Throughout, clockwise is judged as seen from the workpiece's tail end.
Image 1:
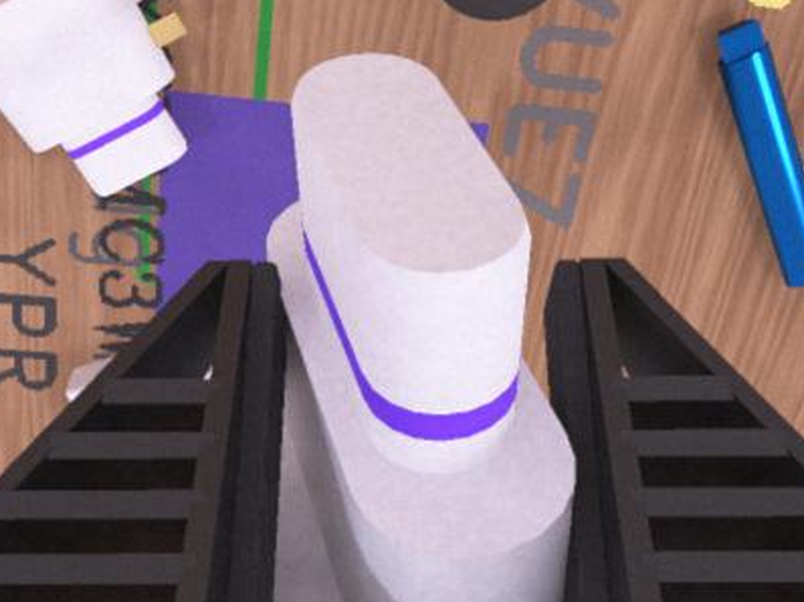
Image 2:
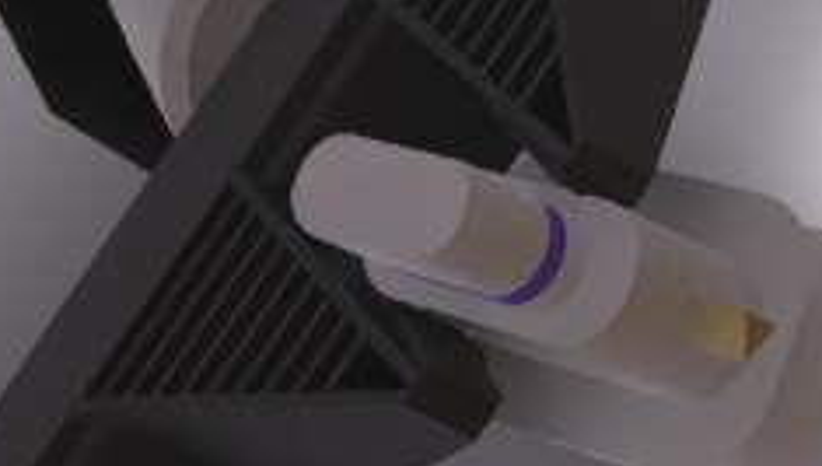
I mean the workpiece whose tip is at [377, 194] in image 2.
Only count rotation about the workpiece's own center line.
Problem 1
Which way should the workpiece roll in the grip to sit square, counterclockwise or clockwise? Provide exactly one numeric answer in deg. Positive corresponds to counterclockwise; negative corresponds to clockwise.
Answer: +19
